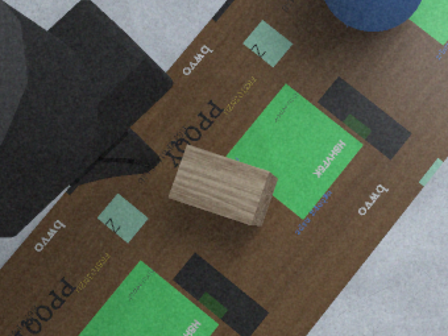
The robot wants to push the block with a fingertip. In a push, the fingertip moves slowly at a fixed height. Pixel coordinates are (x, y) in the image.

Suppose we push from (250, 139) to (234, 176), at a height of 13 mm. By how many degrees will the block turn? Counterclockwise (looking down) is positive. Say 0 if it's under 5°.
0
